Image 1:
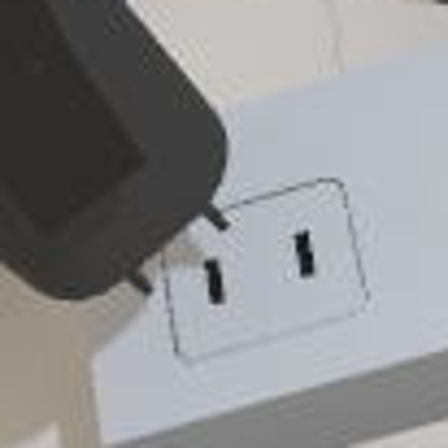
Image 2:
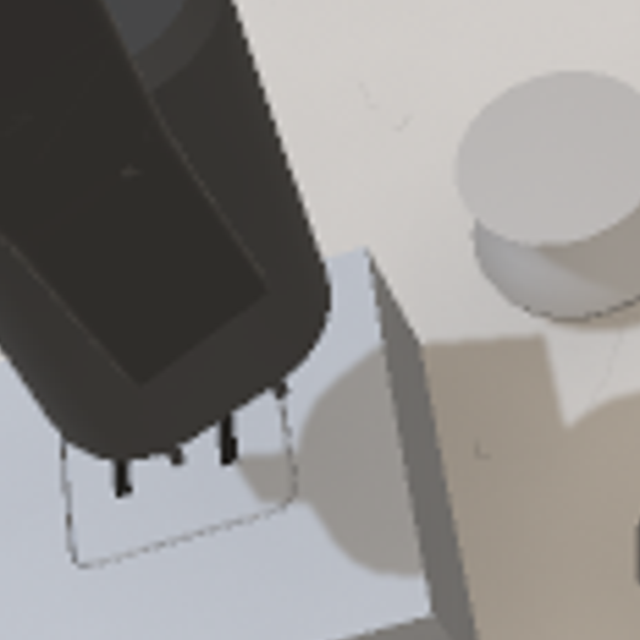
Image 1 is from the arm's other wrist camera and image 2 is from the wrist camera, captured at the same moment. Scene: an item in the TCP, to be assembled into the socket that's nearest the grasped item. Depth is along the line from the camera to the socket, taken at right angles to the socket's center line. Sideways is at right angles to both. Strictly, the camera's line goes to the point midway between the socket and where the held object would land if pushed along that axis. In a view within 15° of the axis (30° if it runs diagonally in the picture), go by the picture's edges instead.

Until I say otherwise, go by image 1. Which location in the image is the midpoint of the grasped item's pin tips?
(178, 247)

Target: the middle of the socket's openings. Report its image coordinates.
(259, 267)

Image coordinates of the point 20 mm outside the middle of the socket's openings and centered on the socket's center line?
(213, 195)

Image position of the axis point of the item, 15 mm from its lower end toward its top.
(124, 195)

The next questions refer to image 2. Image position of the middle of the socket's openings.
(173, 453)

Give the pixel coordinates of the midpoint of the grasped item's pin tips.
(219, 411)

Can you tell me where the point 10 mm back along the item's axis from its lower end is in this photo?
(194, 363)

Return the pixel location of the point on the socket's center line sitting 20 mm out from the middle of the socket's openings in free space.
(97, 367)

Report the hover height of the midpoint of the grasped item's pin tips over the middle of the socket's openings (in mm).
8.2 mm

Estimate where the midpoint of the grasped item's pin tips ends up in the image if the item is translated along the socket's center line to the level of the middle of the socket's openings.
(246, 444)

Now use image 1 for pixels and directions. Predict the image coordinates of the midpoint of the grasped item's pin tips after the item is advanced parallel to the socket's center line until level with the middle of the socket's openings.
(198, 274)

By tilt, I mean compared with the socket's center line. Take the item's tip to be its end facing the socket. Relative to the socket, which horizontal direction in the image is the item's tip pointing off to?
Right

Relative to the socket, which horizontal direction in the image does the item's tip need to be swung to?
Left

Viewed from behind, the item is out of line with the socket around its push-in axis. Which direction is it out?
Counterclockwise

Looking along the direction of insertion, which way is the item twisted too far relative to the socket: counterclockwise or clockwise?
counterclockwise
